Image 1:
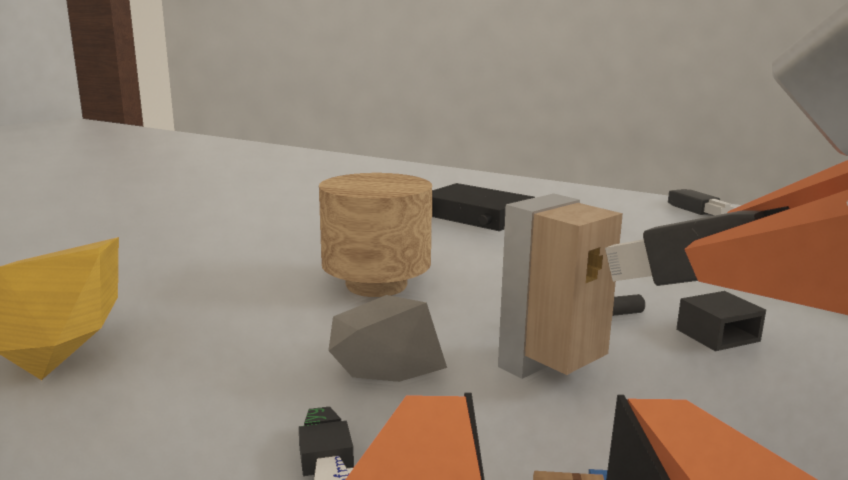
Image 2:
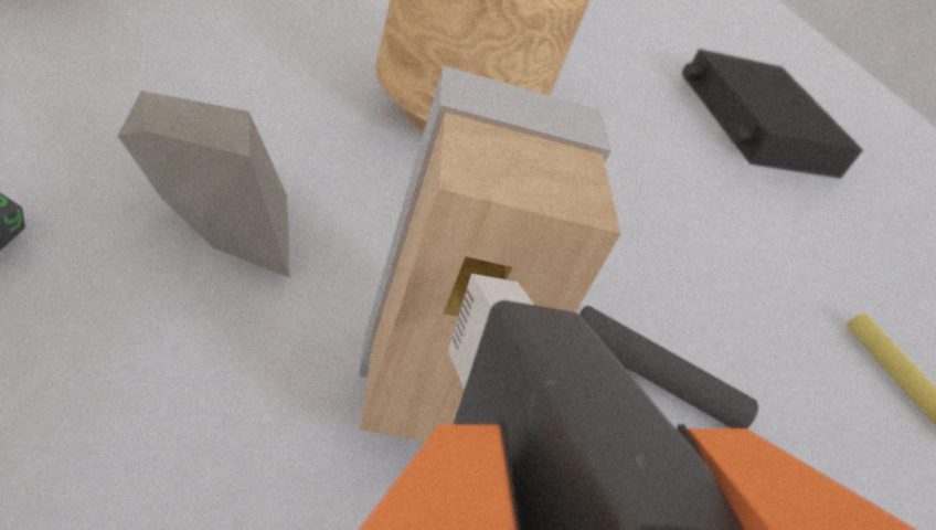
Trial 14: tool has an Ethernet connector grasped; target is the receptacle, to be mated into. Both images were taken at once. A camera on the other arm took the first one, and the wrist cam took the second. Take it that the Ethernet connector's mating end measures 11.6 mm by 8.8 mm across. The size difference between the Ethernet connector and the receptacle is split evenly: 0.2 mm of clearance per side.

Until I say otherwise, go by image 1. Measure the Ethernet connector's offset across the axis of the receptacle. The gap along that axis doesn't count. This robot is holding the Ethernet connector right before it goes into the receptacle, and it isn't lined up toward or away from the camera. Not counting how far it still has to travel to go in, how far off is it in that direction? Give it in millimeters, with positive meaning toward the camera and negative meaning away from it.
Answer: +1.3 mm

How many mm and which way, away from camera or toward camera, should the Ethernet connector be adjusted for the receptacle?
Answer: 1.3 mm away from the camera.

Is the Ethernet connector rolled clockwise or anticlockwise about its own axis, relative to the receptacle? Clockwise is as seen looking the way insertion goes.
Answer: Clockwise

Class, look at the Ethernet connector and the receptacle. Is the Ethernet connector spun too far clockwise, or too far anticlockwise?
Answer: clockwise

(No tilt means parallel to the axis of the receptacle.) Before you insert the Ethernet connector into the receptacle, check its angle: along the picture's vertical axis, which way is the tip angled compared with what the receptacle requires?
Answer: Down
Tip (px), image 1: (612,262)
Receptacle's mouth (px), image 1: (592,265)
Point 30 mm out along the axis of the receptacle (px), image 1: (671,289)
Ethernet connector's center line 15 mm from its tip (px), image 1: (654,256)
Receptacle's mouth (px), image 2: (476,291)
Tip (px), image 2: (481,316)
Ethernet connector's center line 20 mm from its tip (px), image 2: (528,397)
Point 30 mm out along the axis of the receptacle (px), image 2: (475,473)
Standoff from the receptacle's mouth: 7.9 mm
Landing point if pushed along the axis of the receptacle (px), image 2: (481,276)
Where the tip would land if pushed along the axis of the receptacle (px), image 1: (593,257)

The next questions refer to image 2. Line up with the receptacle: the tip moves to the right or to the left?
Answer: Left
